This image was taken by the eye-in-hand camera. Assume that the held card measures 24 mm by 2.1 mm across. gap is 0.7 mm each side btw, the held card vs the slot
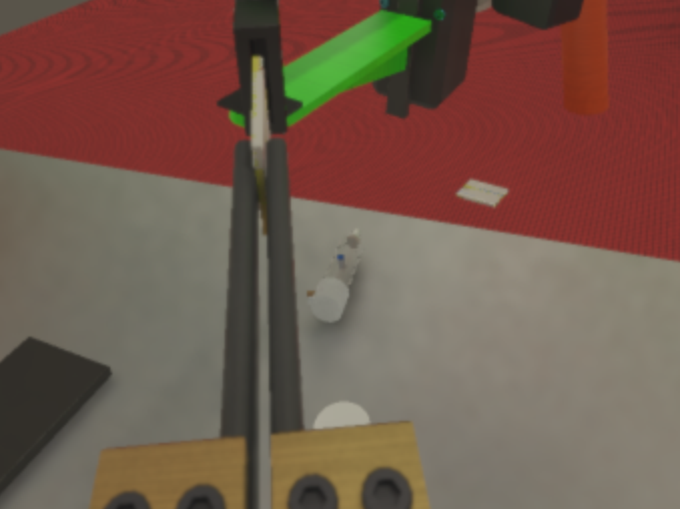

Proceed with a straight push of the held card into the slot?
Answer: Yes. It's lined up and straight, so slide it straight in.
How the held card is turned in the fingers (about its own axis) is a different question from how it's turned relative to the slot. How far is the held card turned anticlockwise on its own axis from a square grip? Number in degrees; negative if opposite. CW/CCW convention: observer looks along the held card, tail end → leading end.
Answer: 0
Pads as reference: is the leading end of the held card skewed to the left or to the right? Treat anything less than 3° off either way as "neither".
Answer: neither
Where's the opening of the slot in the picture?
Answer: (261, 84)
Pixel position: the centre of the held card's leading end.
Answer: (261, 98)
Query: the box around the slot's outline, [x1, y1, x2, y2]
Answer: [249, 39, 272, 125]
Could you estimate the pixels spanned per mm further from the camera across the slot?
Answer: 3.3
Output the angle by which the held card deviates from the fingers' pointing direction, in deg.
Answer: 0°
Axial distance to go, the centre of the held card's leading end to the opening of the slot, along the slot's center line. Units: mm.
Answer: 6.4 mm
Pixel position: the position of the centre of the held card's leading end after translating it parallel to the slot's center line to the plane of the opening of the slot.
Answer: (261, 84)
